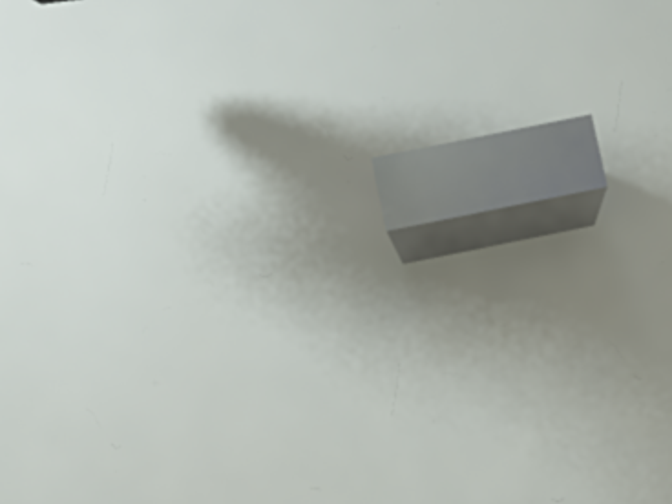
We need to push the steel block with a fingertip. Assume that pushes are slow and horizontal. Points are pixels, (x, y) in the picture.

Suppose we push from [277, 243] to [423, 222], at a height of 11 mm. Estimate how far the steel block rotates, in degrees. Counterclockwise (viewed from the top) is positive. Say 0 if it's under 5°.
0
